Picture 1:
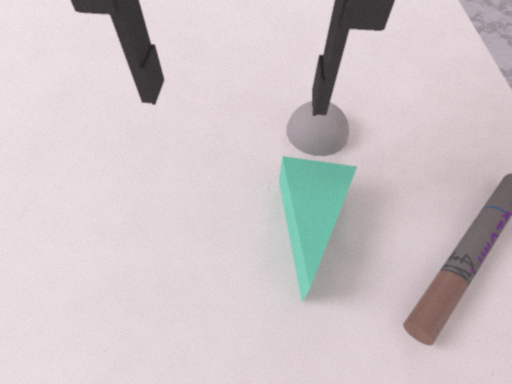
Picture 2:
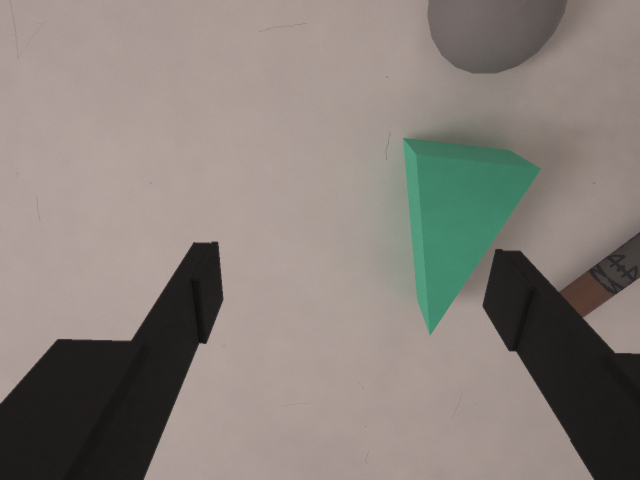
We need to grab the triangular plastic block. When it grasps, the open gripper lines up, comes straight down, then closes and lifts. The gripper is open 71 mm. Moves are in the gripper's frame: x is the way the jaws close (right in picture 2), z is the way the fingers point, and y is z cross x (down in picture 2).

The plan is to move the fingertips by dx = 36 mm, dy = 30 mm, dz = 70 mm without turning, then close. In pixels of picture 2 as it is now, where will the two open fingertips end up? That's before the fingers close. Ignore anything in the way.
[340, 252] and [498, 256]

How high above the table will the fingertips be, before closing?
20 mm

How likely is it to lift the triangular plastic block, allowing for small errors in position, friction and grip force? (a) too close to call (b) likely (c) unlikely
b

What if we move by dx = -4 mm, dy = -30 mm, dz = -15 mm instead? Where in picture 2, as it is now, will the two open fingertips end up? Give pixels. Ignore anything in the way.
[176, 177] and [526, 187]

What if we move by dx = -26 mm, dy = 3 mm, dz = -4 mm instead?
[119, 287] and [392, 294]
